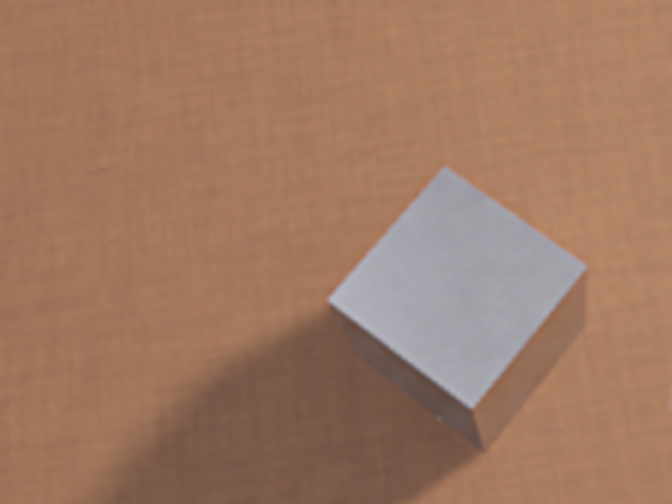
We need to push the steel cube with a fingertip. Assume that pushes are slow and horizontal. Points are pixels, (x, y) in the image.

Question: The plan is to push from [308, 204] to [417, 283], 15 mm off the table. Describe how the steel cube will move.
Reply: It slides along with almost no turn.
